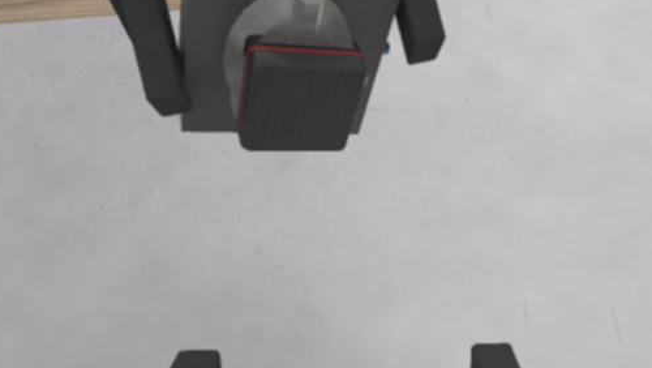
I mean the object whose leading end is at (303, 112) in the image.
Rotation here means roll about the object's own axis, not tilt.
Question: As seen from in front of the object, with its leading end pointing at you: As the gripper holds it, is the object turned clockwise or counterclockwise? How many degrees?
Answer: Clockwise, 18°
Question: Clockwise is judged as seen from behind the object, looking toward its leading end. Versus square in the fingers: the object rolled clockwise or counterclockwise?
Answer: Counterclockwise
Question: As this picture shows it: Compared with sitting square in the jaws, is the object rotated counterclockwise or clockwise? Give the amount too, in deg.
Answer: Clockwise, 18°
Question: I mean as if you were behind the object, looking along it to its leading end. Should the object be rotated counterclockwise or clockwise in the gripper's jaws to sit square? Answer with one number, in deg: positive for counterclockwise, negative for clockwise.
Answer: -18
